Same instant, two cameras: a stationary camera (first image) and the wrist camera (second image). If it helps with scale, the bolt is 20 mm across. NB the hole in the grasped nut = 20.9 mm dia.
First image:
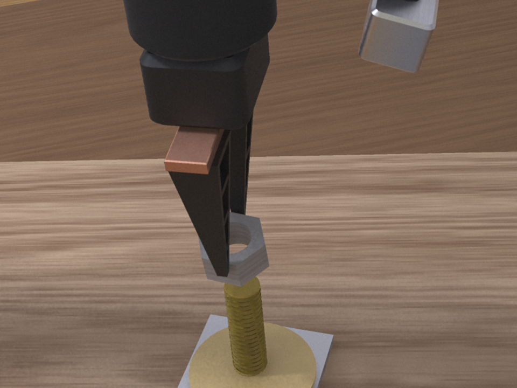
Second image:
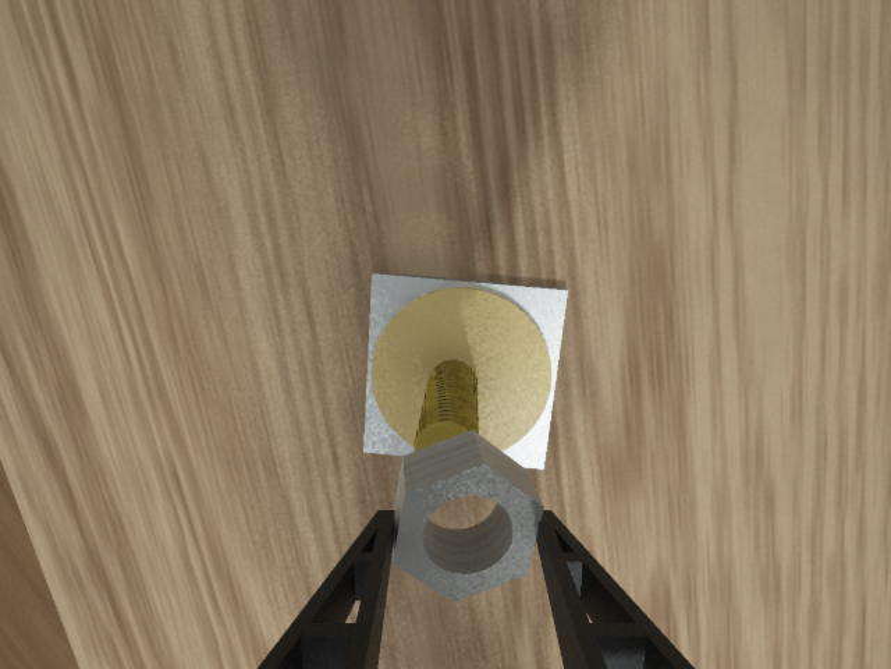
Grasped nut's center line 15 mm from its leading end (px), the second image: [467, 530]
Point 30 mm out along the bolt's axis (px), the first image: [237, 241]
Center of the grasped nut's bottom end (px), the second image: [459, 494]
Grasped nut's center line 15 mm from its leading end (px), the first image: [231, 240]
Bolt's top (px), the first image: [241, 284]
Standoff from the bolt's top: 21.9 mm

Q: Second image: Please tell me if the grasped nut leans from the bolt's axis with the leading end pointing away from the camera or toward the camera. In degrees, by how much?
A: Toward, 1.6 degrees
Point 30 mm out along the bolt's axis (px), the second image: [440, 509]
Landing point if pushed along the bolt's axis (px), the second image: [460, 455]

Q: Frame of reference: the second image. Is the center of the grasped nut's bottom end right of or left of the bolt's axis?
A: Right
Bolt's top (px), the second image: [446, 453]
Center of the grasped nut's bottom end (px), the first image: [235, 259]
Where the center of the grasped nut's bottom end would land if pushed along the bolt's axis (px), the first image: [239, 290]

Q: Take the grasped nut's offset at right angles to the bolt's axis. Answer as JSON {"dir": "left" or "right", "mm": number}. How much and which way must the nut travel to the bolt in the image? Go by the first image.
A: {"dir": "right", "mm": 1.6}
